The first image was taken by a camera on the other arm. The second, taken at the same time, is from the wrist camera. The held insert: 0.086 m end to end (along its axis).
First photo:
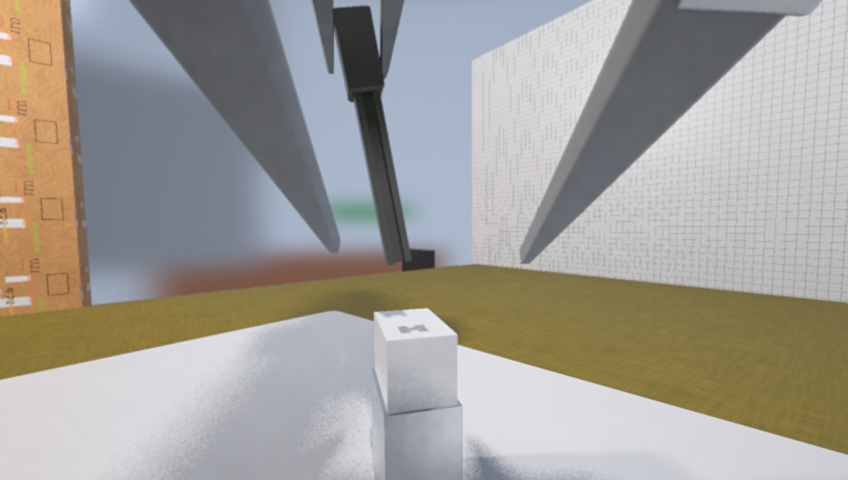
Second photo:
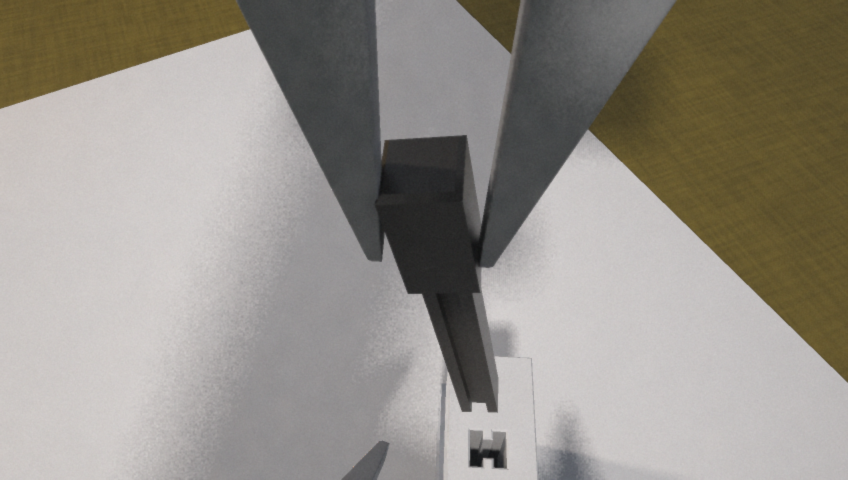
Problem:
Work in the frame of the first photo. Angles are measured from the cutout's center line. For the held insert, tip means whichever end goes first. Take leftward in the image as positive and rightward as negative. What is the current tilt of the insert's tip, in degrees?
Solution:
-10°
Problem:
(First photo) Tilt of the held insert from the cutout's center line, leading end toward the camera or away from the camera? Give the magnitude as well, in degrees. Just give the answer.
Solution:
4 deg away
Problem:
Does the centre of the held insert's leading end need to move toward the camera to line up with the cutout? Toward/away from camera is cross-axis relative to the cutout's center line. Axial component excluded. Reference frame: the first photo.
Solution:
yes
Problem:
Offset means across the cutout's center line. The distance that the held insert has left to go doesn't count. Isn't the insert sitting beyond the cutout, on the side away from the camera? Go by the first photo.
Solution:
Yes
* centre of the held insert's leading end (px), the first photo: [398, 261]
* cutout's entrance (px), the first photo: [413, 327]
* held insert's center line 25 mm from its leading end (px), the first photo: [385, 194]
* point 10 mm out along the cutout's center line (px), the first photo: [412, 300]
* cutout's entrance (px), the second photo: [488, 448]
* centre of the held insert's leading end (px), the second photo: [480, 395]
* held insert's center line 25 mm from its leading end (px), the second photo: [468, 351]
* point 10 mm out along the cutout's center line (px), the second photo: [492, 435]
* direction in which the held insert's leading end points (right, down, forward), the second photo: [0.18, 0.56, 0.81]
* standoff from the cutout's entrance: 24 mm
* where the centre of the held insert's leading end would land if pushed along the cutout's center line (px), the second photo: [472, 430]
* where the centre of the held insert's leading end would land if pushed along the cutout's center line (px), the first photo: [399, 325]
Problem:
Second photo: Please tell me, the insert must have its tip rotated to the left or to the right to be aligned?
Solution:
To the left.
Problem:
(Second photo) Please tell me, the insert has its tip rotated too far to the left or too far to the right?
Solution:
Too far to the right.
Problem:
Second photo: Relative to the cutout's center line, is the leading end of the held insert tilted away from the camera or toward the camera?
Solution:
away
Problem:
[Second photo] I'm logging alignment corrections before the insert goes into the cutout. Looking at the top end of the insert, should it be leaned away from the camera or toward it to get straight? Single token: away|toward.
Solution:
away
